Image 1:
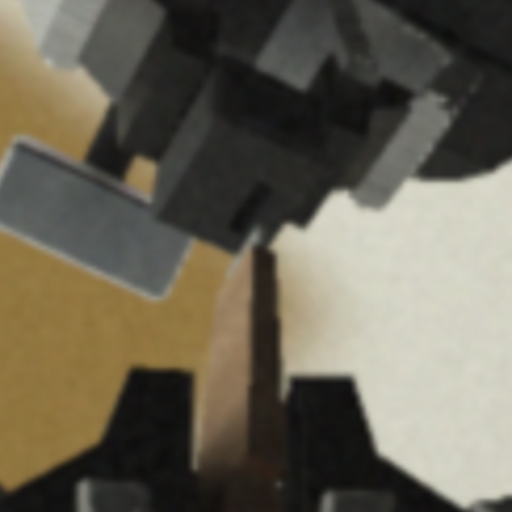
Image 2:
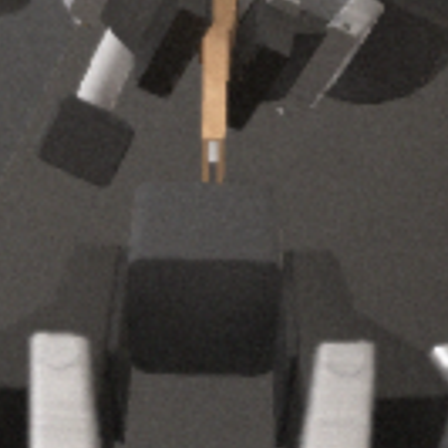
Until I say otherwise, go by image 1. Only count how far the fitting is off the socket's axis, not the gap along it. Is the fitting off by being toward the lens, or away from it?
Toward the lens, 5.5 mm.
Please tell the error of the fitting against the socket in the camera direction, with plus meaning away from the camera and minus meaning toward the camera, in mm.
-5.5 mm
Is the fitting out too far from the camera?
No
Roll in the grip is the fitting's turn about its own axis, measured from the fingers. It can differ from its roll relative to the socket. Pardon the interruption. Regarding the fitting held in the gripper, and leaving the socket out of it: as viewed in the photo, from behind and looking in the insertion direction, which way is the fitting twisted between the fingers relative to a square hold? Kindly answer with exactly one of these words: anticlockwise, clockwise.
clockwise
